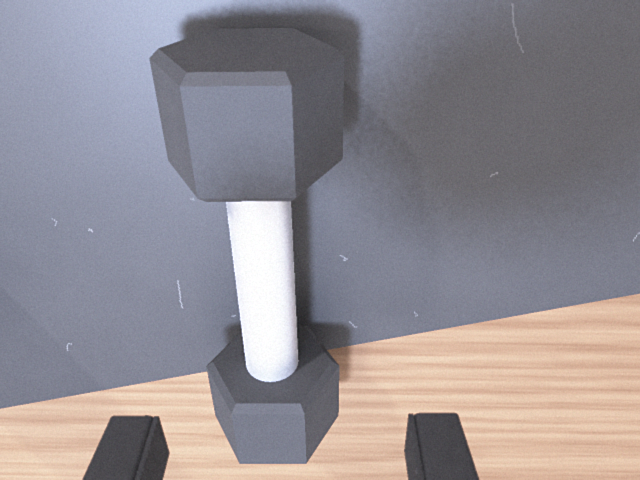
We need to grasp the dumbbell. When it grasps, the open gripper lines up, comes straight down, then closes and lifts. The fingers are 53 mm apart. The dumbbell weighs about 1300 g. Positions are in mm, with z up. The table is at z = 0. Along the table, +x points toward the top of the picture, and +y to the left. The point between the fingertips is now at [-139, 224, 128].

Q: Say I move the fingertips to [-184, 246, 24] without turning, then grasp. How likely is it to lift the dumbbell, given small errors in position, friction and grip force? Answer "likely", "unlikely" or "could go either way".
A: could go either way

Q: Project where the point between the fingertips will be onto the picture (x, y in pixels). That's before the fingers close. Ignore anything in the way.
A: [249, 286]

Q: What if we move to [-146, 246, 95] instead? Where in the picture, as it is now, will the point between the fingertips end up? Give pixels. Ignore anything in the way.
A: [215, 345]

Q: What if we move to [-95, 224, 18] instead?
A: [298, 71]
